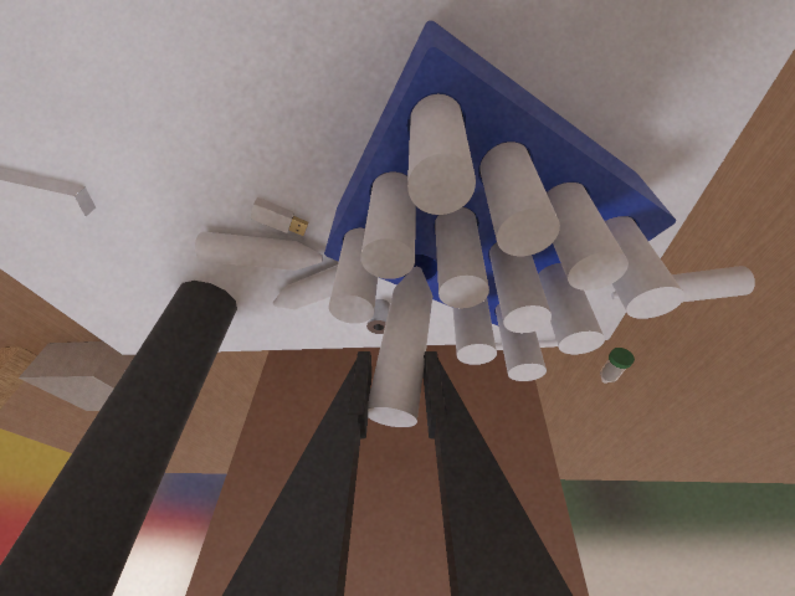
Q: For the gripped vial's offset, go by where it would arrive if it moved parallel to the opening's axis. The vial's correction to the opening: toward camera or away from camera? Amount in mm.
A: Away from camera, 8.0 mm.
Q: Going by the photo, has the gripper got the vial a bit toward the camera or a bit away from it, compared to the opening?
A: A bit toward the camera, 8.0 mm.
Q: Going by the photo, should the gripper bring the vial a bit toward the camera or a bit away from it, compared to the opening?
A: A bit away from the camera, 8.0 mm.
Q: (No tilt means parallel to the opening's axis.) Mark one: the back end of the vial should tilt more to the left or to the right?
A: right
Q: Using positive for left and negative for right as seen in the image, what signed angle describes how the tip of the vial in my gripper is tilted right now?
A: -7°
